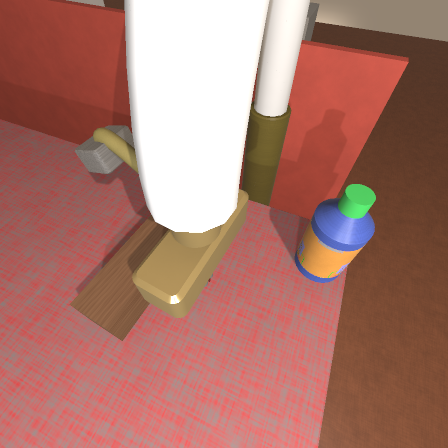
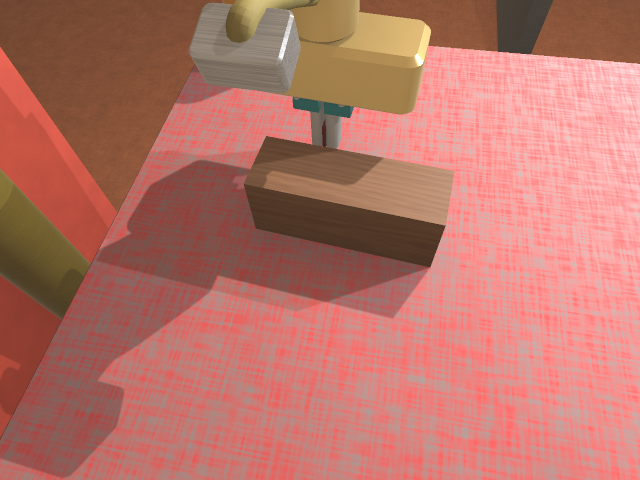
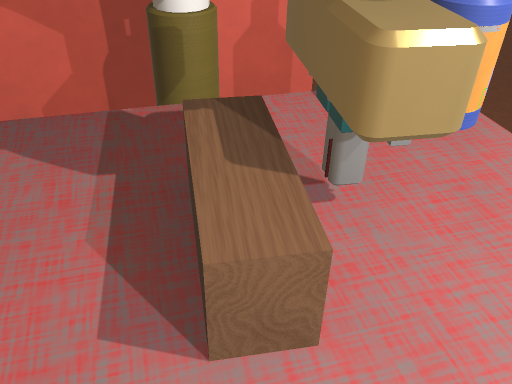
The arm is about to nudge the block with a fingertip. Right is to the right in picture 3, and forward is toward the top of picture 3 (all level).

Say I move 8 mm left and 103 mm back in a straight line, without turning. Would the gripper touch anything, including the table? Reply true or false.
false
